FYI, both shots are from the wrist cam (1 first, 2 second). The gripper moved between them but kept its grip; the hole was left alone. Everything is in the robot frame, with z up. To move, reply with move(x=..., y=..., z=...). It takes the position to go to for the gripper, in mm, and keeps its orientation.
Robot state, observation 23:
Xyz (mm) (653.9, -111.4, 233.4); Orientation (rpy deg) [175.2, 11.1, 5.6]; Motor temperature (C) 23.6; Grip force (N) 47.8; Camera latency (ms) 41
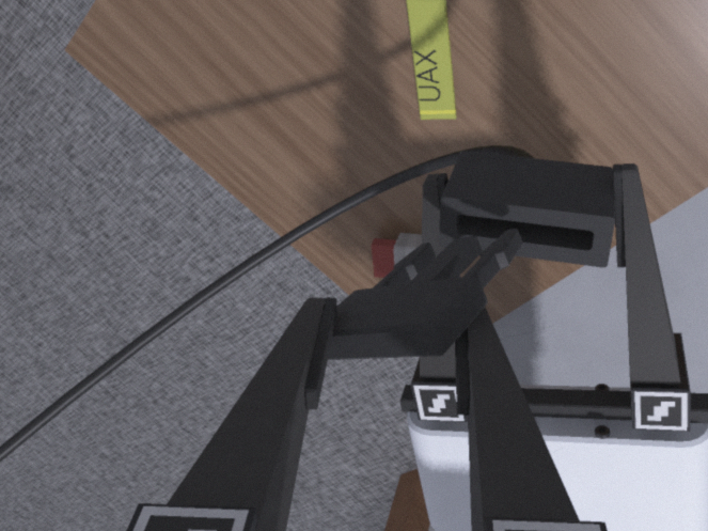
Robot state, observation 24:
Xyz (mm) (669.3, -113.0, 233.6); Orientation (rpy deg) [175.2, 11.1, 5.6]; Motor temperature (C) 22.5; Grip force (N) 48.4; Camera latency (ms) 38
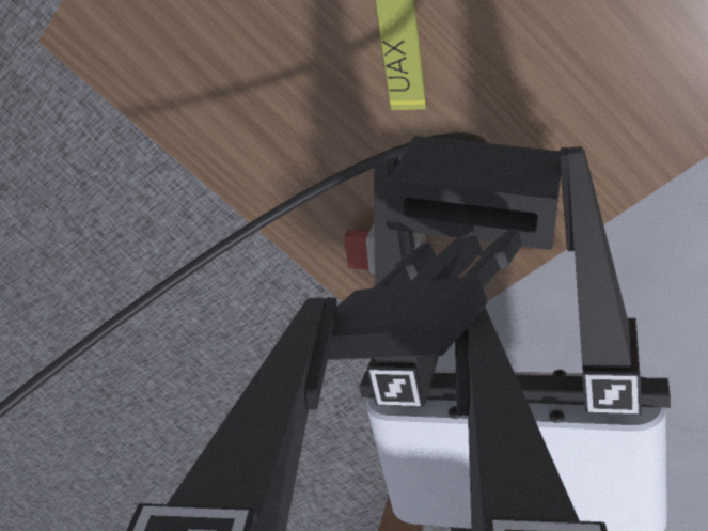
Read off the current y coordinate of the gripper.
-113.0 mm
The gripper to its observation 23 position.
move(x=653.9, y=-111.4, z=233.4)
